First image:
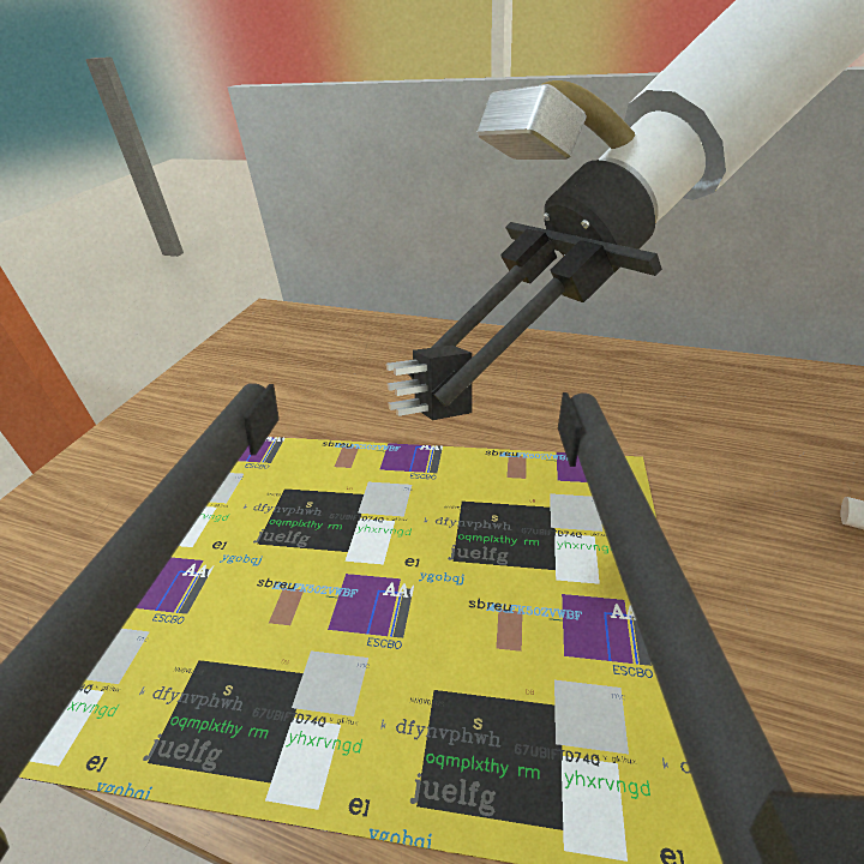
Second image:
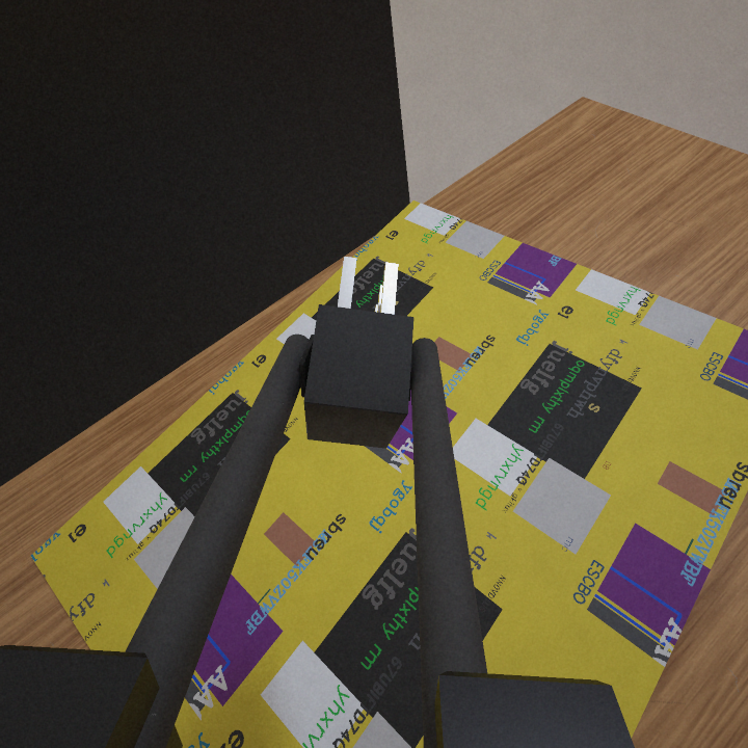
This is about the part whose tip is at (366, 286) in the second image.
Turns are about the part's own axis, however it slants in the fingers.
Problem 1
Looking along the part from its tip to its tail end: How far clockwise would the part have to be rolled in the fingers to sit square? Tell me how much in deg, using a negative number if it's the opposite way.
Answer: 8
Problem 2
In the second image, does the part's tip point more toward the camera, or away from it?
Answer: Away
